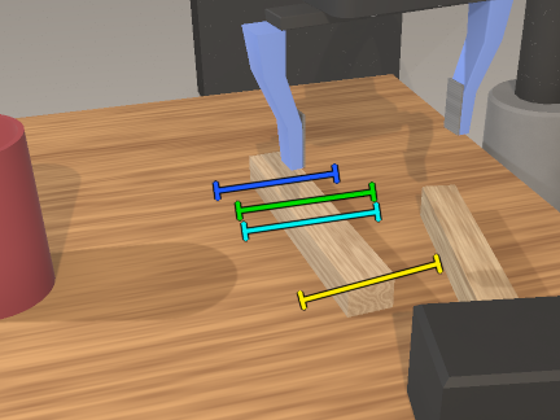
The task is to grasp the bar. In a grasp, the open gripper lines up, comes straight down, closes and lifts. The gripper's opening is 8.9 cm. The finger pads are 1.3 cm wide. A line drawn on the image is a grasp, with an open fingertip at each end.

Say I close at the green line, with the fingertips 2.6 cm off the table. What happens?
The fingers miss it, and close on air.
